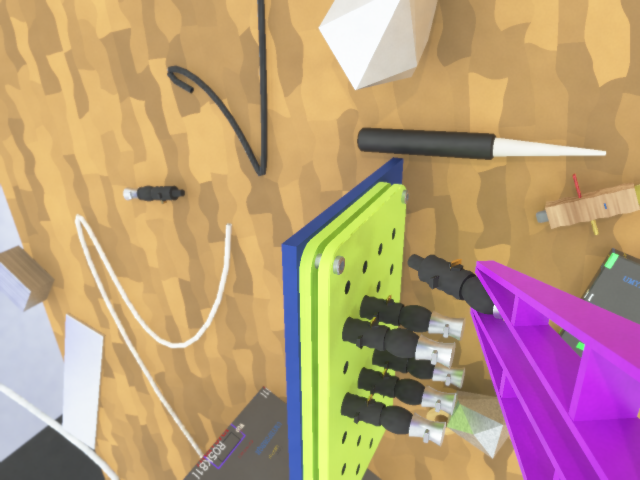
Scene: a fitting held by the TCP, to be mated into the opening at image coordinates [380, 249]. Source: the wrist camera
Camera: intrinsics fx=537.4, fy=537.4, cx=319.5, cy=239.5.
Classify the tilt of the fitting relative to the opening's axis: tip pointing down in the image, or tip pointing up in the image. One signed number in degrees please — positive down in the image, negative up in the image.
-12
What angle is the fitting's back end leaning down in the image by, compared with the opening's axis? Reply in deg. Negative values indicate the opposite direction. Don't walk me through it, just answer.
+12
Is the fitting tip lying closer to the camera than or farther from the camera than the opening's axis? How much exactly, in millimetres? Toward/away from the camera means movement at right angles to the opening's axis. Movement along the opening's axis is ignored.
38 mm closer
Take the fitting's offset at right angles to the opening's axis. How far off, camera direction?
38 mm too close to the camera.
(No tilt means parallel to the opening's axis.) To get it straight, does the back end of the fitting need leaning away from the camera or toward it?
Away from the camera
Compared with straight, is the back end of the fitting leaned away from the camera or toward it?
Toward the camera
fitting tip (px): (412, 260)
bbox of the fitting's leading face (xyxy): [407, 253, 417, 267]
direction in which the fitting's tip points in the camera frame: [-0.62, -0.33, 0.71]
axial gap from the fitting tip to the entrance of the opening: 22 mm
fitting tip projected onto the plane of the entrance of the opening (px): (346, 248)
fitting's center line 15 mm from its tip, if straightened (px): (461, 269)
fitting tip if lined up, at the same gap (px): (436, 259)
